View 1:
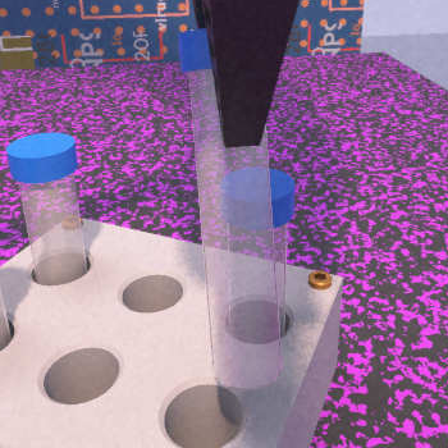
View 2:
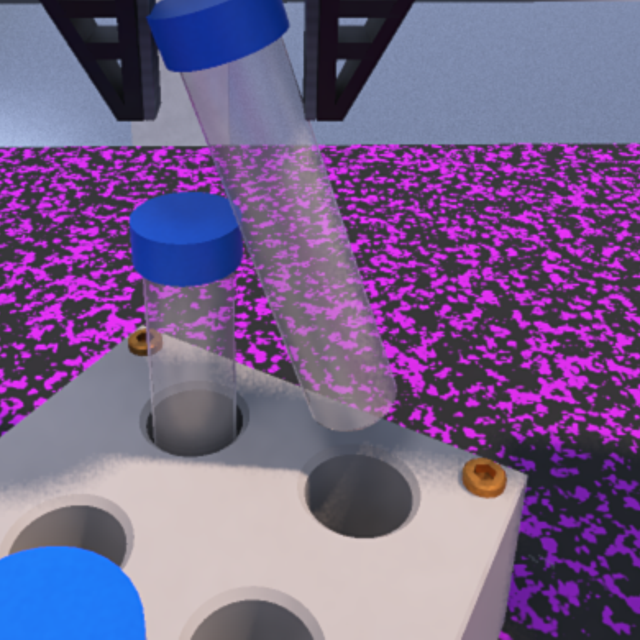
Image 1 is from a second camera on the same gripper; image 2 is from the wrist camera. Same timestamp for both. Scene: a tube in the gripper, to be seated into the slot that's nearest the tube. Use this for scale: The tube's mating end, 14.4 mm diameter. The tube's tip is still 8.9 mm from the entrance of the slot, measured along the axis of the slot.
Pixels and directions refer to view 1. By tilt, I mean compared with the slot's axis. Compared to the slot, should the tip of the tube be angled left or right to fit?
Left.

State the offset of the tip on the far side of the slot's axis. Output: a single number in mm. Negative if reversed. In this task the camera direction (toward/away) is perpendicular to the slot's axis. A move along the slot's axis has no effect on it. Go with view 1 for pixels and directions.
1

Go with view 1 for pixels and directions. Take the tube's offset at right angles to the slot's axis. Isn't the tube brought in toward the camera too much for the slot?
No

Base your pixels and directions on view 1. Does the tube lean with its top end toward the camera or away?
away

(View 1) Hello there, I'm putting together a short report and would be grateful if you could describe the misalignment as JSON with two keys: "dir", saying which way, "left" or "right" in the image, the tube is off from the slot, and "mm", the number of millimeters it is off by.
{"dir": "right", "mm": 9}

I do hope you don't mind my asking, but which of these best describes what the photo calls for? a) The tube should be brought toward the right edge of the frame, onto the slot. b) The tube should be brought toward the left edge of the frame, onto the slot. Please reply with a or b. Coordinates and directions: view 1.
b
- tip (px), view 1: [247, 373]
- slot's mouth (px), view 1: [204, 411]
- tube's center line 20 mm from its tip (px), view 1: [241, 279]
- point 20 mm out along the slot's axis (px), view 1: [200, 337]
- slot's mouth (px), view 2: [358, 488]
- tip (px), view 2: [354, 401]
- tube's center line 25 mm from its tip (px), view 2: [309, 275]
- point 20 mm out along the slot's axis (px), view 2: [364, 383]
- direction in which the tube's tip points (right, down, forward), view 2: [0.31, 0.87, 0.39]
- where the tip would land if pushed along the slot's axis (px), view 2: [352, 444]
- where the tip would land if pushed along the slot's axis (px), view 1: [248, 405]
